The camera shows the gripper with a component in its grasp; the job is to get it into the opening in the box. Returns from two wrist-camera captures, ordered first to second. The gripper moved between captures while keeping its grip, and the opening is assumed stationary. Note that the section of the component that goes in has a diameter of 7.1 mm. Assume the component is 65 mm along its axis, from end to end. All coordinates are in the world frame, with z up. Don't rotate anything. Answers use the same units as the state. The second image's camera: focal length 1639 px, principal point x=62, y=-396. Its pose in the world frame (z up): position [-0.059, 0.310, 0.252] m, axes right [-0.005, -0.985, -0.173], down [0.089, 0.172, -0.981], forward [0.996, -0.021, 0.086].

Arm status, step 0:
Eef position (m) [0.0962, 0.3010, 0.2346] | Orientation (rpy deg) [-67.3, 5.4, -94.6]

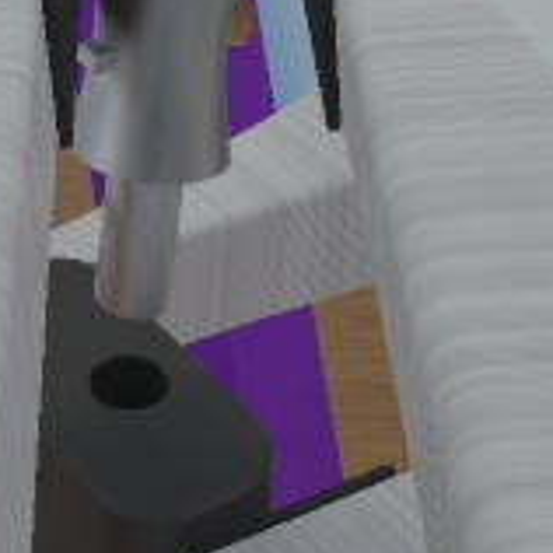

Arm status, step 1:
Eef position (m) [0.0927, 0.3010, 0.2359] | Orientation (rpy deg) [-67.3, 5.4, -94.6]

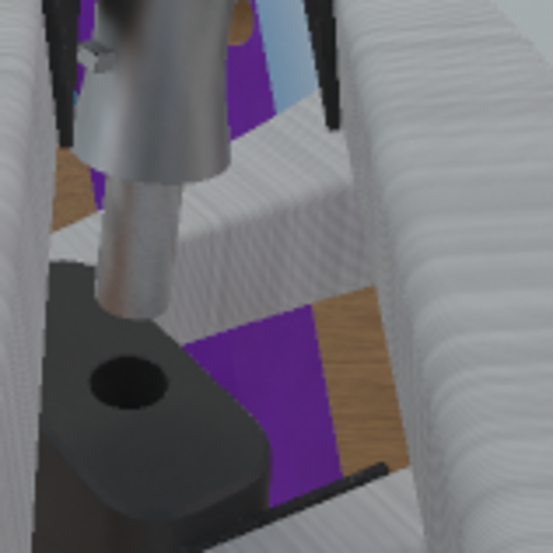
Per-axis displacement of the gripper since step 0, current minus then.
[-0.0035, 0.0000, 0.0013]
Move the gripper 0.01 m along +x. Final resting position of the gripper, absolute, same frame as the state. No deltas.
[0.1027, 0.3010, 0.2359]
